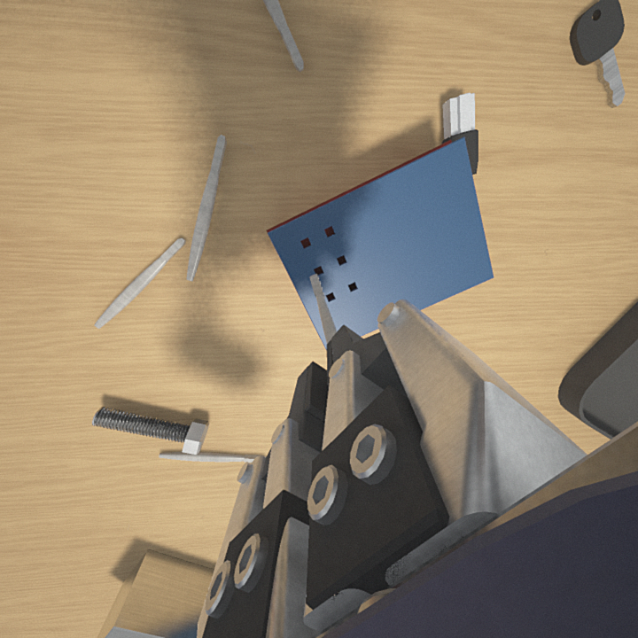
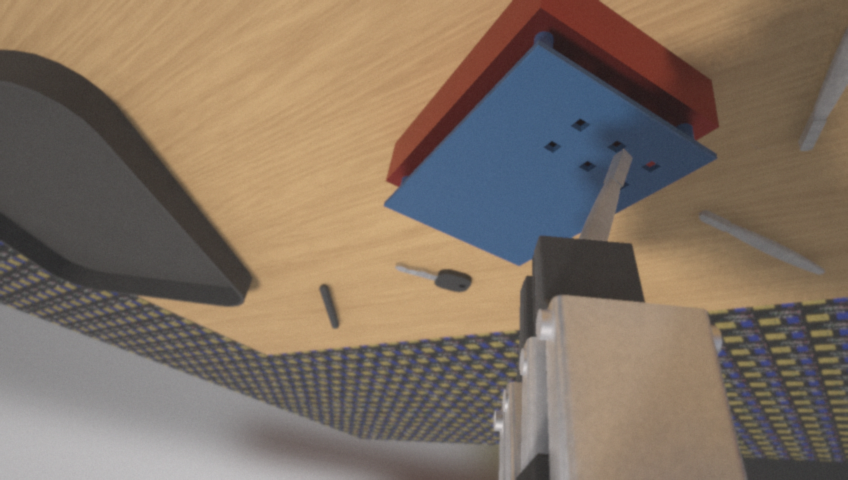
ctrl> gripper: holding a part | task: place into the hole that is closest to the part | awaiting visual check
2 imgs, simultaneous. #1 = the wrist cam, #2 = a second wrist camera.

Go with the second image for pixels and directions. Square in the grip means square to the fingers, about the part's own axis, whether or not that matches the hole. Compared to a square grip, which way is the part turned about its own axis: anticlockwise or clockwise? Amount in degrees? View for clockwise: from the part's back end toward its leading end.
Can't tell exactly from this view: somewhere between 38° clockwise and 9° clockwise. A closer look or another angle would help.

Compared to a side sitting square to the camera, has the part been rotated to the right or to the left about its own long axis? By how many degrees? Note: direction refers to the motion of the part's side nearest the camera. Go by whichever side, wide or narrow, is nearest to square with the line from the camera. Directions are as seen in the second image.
Hard to tell from this view: probably between 22° right and 51° right. A closer look or another angle would help.

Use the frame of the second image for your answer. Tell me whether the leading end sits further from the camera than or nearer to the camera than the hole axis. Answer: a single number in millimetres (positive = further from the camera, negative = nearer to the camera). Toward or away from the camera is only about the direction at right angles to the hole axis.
-2

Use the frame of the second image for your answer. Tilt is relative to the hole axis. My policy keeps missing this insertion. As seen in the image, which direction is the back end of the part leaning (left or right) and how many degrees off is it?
Left, 12 degrees

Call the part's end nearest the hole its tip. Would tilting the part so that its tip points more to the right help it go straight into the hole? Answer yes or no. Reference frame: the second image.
no

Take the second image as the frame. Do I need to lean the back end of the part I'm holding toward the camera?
No.

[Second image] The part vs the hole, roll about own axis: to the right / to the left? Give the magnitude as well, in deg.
Unclear from this view: probably between 2° left and 27° right. I'd look again from closer, or from another side.
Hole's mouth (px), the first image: (318, 271)
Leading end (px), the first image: (314, 276)
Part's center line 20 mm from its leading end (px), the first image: (322, 303)
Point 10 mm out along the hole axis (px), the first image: (320, 275)
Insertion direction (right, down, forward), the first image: [-0.08, -0.35, 0.93]
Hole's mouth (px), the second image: (616, 146)
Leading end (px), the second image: (624, 153)
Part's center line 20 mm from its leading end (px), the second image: (609, 195)
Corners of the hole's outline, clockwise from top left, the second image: (606, 147), (617, 140), (626, 146), (616, 152)
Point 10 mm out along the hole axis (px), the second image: (617, 173)
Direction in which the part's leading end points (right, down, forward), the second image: [0.44, -0.64, 0.63]
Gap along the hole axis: 5 mm
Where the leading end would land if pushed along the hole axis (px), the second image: (623, 140)
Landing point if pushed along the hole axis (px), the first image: (313, 274)
